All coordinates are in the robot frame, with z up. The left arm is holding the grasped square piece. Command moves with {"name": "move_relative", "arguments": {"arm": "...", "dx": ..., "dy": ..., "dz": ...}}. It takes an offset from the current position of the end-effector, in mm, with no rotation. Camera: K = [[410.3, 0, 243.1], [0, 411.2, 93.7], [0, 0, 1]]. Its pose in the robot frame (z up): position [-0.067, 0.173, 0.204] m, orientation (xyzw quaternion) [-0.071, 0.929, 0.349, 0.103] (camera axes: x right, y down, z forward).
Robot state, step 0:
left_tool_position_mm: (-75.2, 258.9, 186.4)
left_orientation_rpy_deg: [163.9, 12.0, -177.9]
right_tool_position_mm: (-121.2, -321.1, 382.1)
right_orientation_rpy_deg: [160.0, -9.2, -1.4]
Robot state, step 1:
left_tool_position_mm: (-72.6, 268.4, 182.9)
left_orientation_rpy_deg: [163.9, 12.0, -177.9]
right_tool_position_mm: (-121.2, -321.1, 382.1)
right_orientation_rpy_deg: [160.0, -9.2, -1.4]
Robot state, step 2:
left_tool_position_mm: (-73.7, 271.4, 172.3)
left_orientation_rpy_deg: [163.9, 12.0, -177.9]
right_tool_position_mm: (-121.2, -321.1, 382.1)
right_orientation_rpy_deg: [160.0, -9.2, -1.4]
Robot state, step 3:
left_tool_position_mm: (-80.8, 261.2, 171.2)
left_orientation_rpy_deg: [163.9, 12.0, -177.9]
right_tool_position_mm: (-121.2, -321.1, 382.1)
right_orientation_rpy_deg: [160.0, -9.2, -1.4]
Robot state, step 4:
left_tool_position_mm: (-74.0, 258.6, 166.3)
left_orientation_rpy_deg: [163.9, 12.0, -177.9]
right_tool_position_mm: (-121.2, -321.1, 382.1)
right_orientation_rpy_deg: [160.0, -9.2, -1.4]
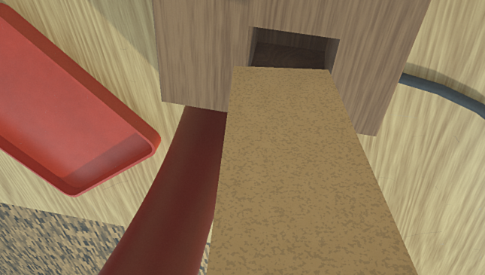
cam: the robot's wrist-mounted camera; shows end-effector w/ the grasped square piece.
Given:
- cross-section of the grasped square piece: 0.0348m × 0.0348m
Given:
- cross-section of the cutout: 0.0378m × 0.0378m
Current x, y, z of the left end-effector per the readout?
(-74.0, 258.6, 166.3)
